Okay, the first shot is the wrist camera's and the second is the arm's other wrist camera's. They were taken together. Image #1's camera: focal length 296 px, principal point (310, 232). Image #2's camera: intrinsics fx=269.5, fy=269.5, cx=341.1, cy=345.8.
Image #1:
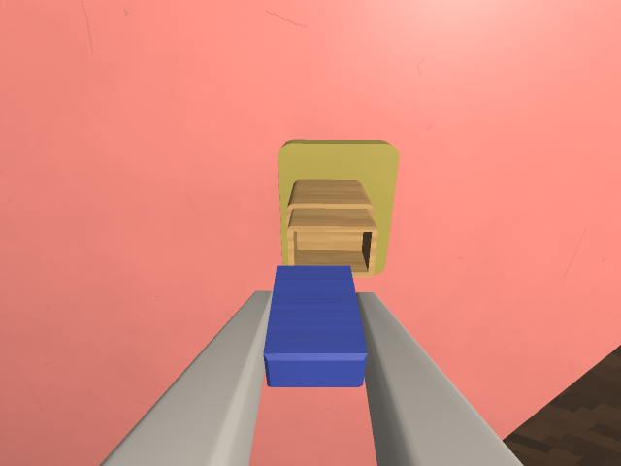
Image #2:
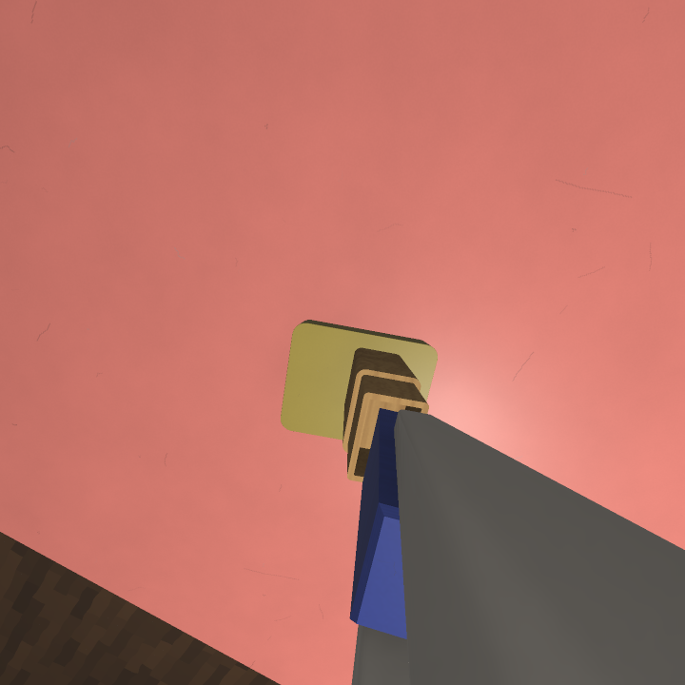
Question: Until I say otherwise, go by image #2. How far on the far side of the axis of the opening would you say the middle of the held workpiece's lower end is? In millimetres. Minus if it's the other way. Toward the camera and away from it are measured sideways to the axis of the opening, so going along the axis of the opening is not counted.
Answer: -6.5
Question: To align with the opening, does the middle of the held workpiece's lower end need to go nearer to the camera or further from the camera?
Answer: further
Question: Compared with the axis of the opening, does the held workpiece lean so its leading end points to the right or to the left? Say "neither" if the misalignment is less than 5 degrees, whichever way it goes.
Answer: right
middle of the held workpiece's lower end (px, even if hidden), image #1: (313, 278)
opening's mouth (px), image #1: (331, 252)
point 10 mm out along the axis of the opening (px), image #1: (333, 267)
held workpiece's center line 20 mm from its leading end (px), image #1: (314, 328)
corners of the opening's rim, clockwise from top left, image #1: (293, 231), (371, 232), (368, 272), (294, 271)
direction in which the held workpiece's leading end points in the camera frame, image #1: [0.00, -0.51, 0.86]
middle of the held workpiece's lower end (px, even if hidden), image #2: (392, 449)
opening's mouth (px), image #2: (386, 442)
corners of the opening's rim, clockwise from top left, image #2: (369, 399), (422, 408), (402, 483), (353, 475)
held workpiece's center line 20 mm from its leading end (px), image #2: (397, 511)
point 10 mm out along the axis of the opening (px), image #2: (391, 462)
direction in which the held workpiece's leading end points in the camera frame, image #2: [0.14, -0.21, 0.97]
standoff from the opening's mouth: 13.9 mm
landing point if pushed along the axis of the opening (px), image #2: (385, 423)
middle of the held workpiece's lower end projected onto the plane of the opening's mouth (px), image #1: (313, 256)
